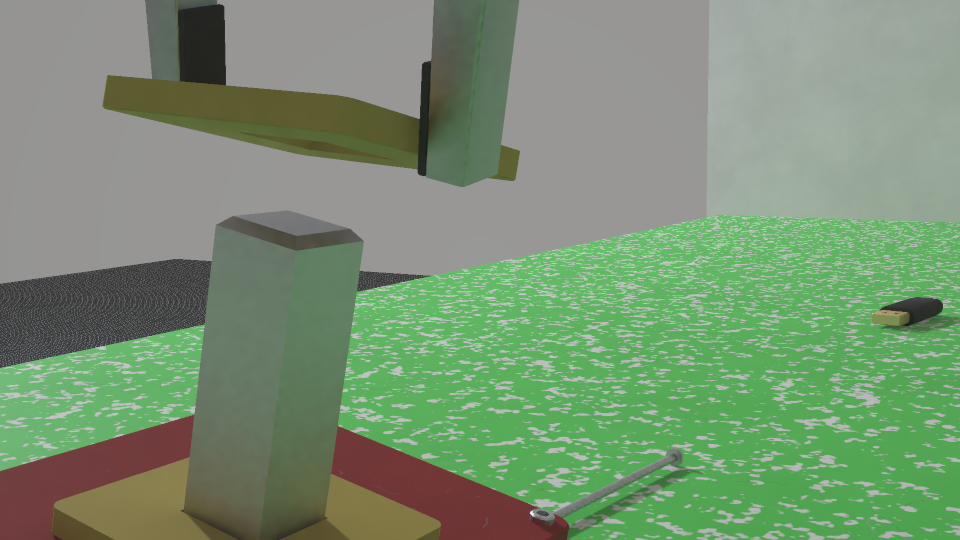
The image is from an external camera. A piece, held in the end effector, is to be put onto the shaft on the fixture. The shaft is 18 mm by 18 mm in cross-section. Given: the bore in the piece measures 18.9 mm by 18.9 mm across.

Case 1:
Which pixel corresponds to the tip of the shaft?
x=292, y=222

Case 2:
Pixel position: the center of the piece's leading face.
x=316, y=146

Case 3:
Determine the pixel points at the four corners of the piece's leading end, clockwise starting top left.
x=95, y=106, x=340, y=133, x=520, y=182, x=300, y=154

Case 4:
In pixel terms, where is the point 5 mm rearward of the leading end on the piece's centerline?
x=321, y=116

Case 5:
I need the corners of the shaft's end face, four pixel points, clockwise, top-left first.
x=232, y=215, x=288, y=210, x=350, y=228, x=296, y=235

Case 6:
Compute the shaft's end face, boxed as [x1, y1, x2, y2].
[232, 210, 350, 235]

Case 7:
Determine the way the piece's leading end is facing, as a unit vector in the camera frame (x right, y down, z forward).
[-0.16, 0.99, 0.02]

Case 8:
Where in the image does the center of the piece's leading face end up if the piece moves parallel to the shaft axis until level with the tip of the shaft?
x=306, y=226

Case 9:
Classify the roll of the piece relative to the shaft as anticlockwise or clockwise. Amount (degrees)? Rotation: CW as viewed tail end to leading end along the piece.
2 degrees clockwise

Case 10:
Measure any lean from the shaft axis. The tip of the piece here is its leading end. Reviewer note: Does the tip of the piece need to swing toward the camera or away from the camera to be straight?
The tip needs to swing 12° away from the camera.

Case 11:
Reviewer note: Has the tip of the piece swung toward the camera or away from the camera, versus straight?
The tip has swung 12° toward the camera.

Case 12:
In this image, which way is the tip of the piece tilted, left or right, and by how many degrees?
Left, 2 degrees

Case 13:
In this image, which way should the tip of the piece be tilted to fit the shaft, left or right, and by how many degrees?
Right, 2 degrees

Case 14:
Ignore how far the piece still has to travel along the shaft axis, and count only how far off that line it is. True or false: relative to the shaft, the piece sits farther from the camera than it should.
False

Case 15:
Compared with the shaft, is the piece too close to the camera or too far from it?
Too close
